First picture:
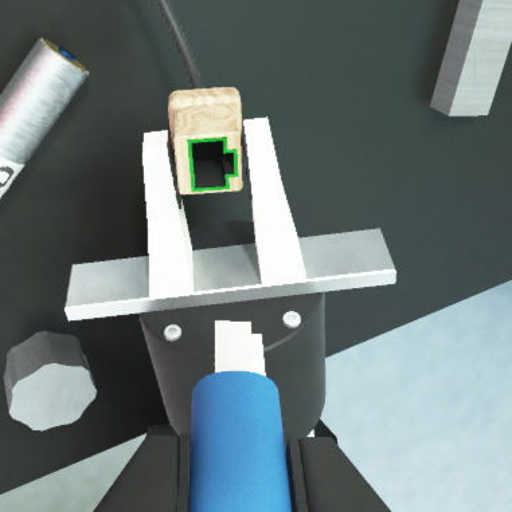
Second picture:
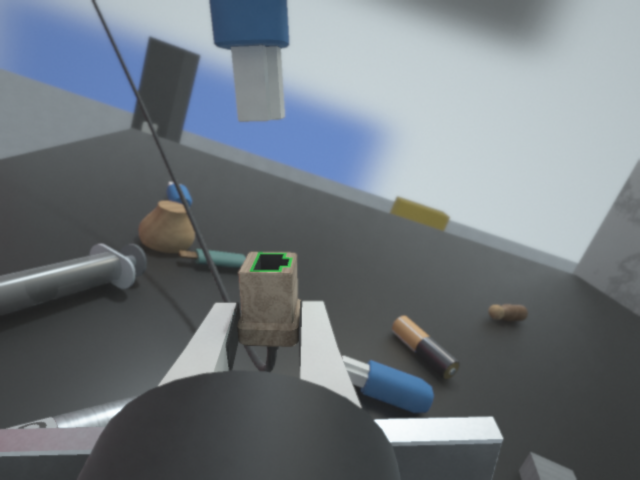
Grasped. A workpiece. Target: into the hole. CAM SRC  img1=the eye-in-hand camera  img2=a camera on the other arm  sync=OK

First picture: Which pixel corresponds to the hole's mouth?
(208, 165)

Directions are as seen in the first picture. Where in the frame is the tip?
(232, 342)

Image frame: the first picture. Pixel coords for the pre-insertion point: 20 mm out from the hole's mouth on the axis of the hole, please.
(212, 212)

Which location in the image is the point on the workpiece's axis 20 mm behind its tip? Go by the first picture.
(235, 429)

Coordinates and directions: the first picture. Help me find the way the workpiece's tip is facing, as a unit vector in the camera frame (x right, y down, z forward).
[0.01, -0.55, 0.84]

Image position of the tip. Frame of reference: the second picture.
(259, 119)

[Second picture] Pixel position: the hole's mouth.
(269, 262)

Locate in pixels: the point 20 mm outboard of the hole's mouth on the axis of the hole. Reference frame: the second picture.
(266, 196)

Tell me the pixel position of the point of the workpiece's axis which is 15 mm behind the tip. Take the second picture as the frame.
(253, 47)

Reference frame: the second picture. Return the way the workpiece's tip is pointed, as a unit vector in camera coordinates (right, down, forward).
[0.03, 0.94, 0.35]

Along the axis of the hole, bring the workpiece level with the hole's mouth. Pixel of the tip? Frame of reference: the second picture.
(267, 285)

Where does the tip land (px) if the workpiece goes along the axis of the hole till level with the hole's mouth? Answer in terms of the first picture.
(220, 219)

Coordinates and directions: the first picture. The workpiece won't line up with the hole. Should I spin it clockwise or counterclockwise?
Spin it 4° counterclockwise.

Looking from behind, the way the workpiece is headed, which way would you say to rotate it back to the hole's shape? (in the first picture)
Counterclockwise.

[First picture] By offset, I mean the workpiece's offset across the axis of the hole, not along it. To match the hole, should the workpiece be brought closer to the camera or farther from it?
Closer

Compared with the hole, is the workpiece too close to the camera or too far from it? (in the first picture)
Too far

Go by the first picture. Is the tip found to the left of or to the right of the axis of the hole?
right

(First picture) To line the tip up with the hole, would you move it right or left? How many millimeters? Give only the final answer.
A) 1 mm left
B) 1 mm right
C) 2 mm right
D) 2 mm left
D
